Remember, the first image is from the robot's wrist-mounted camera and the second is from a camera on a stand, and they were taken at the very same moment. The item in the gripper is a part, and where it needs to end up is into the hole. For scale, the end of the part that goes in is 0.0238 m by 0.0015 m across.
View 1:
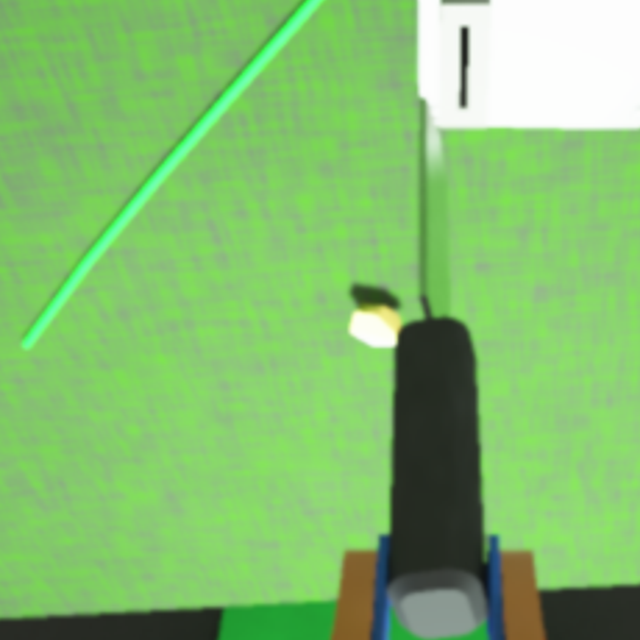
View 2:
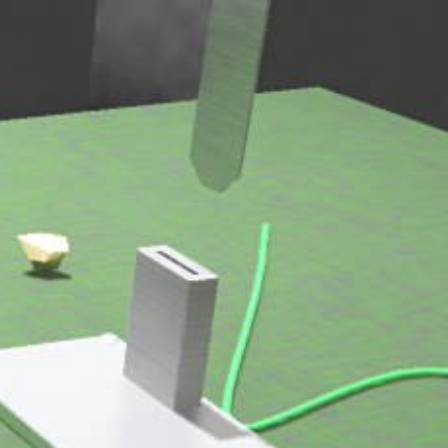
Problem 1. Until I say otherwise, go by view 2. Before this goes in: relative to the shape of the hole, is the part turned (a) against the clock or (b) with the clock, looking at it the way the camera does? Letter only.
a
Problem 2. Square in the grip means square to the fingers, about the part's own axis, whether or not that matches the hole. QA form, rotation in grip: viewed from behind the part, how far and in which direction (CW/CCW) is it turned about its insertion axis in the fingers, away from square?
12° CCW
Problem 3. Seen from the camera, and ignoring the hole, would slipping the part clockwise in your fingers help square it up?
Yes
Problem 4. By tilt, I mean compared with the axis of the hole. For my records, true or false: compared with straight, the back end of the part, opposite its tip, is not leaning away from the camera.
True
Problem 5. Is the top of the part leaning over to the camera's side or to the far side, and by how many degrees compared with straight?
To the camera's side, 3 degrees.
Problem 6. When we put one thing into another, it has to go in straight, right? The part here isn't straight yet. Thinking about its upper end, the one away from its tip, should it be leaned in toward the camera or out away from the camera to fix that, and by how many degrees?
Out away from the camera, 3 degrees.
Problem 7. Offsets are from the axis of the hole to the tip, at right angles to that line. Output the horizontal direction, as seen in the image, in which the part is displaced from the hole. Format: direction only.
right
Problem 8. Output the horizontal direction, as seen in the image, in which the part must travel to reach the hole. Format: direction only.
left
